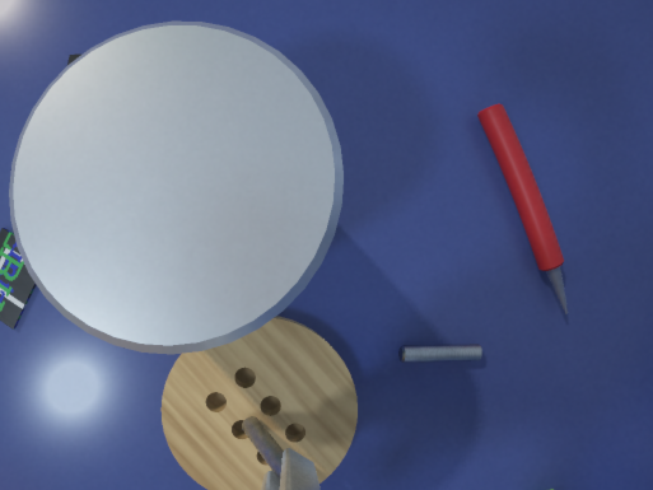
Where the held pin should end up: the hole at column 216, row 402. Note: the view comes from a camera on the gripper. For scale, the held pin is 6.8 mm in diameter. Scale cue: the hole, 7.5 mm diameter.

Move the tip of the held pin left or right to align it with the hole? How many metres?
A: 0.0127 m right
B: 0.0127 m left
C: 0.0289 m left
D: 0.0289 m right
B
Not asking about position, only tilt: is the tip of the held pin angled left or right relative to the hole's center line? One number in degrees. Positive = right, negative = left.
-25
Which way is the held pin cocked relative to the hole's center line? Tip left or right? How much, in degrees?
left, 25 deg
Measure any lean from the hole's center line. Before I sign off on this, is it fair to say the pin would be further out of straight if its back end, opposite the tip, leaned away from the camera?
Yes
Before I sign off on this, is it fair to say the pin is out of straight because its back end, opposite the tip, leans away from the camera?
Yes
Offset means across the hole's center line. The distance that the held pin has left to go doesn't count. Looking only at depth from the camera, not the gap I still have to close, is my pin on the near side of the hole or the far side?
It's on the far side.
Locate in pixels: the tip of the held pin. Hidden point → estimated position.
(249, 423)
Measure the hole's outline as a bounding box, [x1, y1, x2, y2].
[205, 392, 226, 412]
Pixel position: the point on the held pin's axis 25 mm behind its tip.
(280, 463)
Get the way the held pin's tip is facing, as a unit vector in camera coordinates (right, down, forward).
[-0.46, -0.36, 0.81]
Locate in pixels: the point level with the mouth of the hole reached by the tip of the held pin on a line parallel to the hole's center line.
(249, 422)
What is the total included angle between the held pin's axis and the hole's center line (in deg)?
28 deg
